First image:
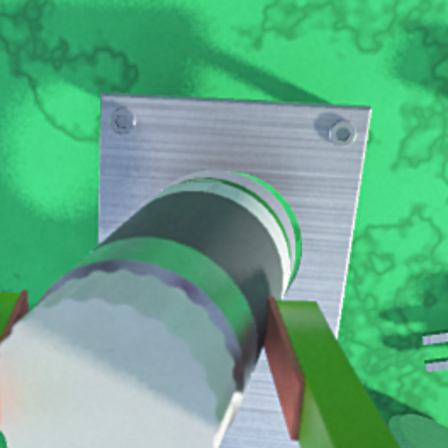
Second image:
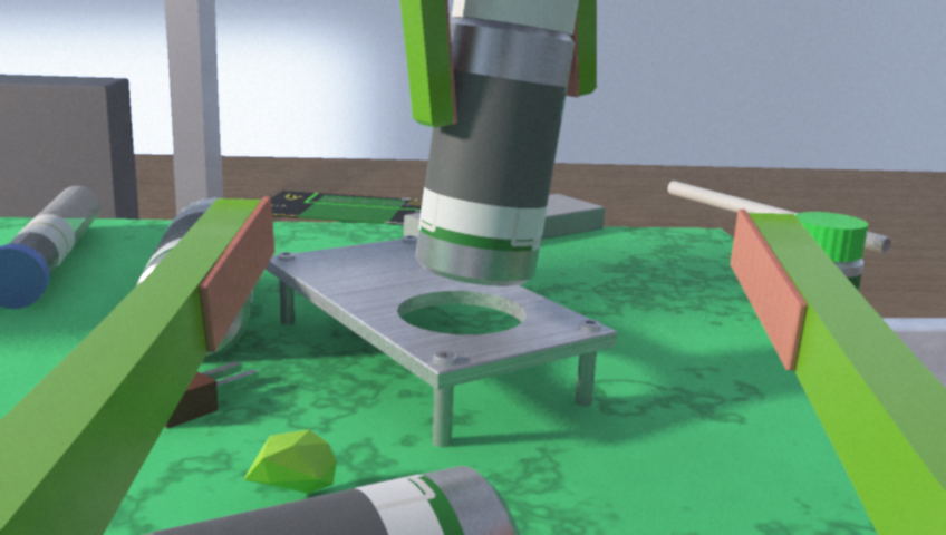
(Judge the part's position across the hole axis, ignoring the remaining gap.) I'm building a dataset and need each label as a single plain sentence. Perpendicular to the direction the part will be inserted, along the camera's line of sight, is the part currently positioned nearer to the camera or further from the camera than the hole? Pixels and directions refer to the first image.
It is positioned nearer to the camera.
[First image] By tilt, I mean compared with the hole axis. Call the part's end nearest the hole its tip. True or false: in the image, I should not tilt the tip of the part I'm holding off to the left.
False
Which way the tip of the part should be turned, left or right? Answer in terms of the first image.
It should be turned to the left.
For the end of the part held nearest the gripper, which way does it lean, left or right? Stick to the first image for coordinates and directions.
left
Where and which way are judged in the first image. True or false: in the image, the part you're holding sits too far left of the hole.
True
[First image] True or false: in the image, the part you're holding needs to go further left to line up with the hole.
False
